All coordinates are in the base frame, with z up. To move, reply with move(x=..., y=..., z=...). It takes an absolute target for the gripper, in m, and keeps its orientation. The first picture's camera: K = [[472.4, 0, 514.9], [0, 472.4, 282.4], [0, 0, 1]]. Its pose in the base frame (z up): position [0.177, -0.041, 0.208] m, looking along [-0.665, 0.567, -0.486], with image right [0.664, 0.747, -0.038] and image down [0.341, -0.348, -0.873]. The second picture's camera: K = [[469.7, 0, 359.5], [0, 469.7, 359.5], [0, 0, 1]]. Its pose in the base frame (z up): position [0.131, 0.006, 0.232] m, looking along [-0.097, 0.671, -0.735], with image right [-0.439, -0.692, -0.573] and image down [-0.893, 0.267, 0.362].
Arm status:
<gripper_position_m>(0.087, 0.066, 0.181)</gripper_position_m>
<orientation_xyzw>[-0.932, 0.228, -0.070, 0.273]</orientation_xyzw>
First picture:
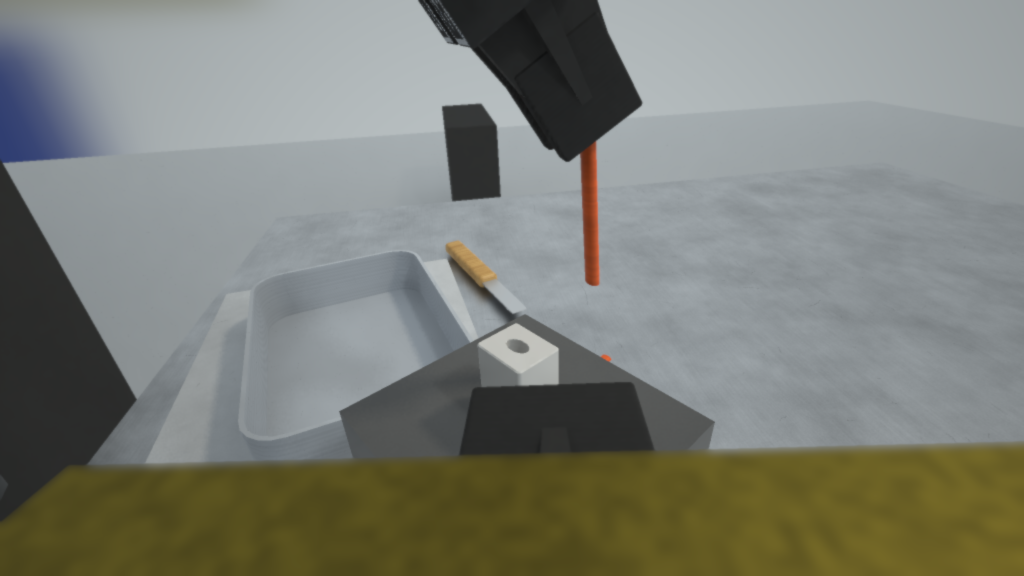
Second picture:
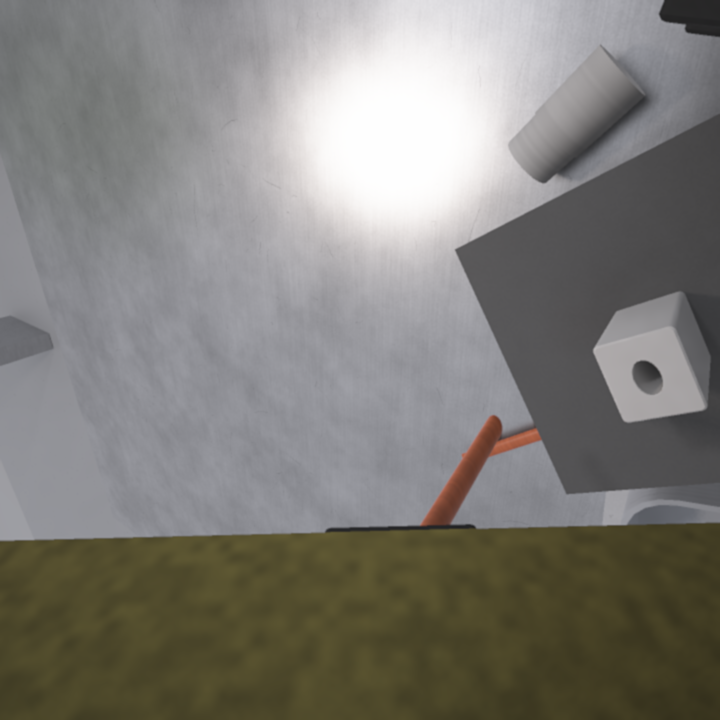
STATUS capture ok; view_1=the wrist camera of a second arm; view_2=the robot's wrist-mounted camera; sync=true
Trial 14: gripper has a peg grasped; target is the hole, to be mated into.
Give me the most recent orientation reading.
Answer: [-0.932, 0.228, -0.070, 0.273]
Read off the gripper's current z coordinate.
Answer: 0.181 m
